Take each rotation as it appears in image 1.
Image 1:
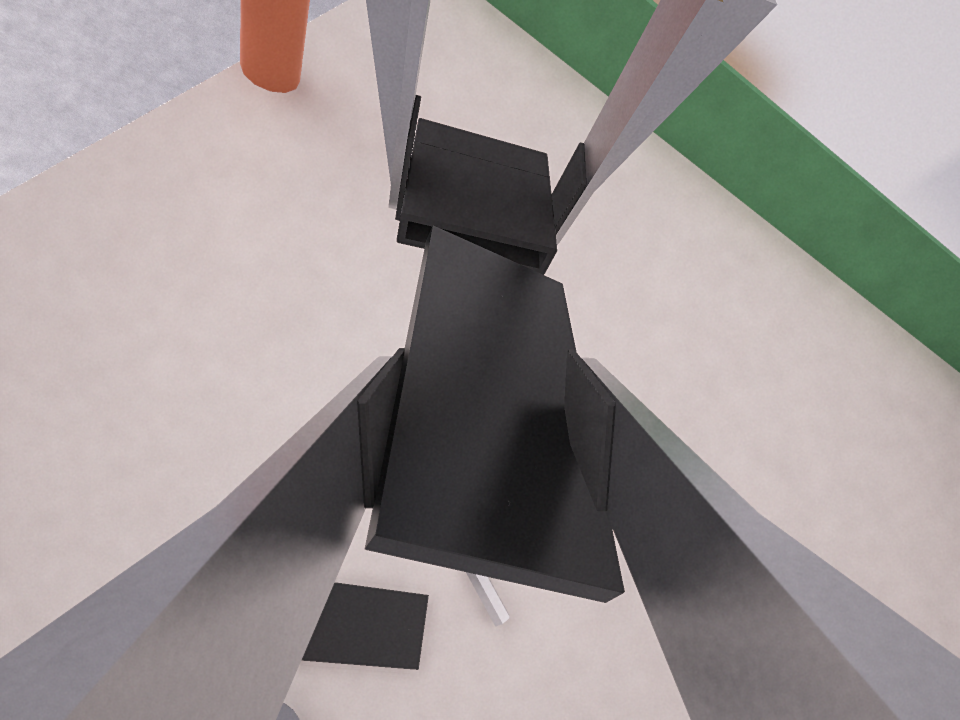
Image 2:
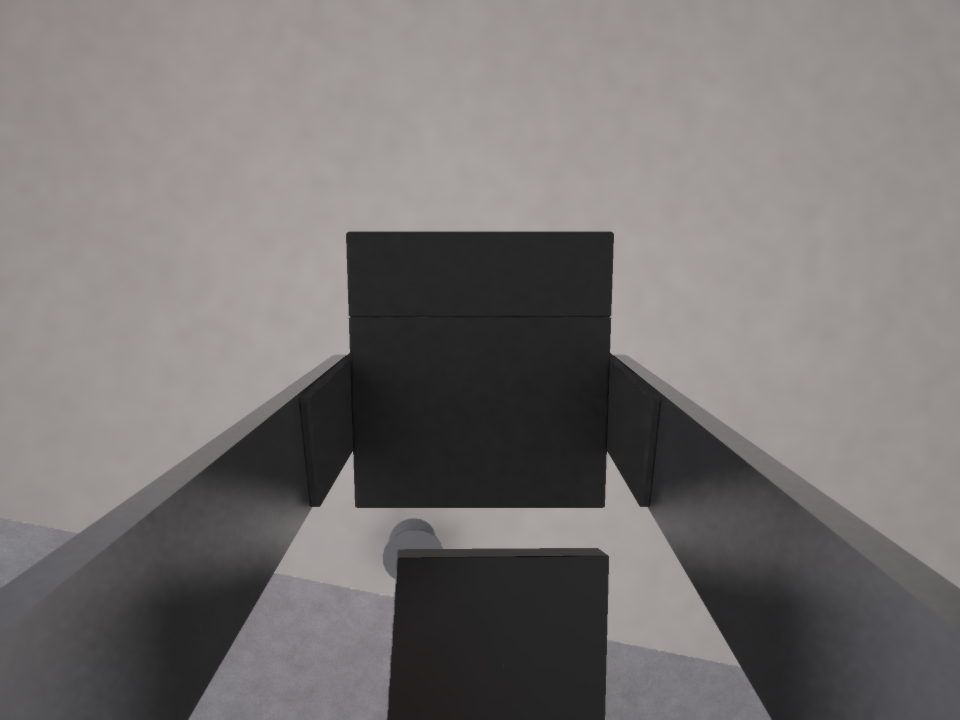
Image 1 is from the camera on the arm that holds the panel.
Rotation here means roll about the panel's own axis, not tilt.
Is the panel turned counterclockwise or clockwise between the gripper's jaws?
Clockwise
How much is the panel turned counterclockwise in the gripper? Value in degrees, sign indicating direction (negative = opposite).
-26.4
